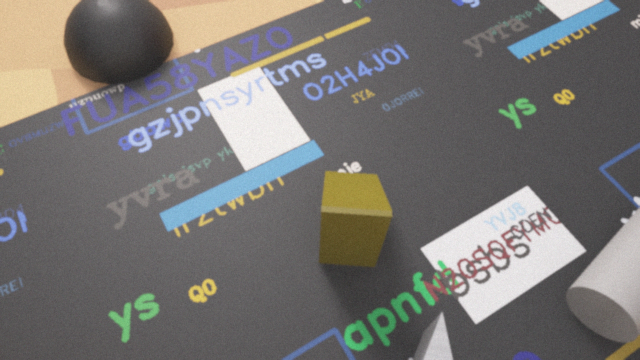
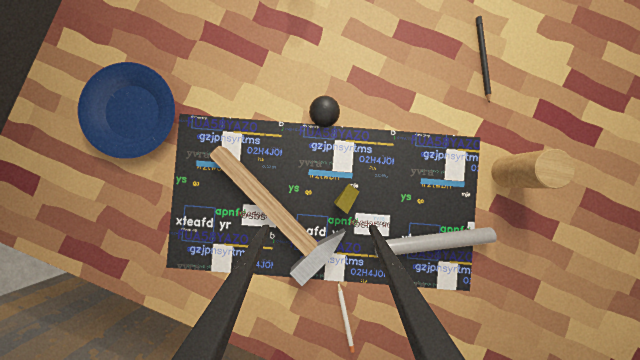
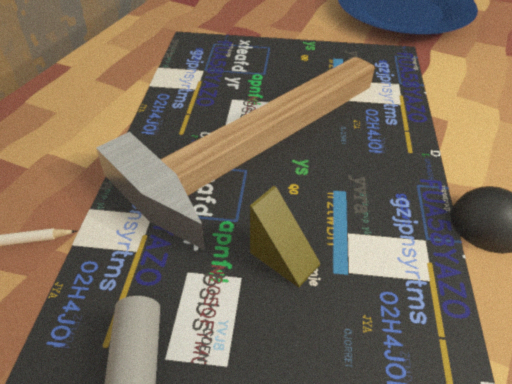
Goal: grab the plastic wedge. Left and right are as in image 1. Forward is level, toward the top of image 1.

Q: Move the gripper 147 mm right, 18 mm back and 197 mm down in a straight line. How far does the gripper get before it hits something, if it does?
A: All the way
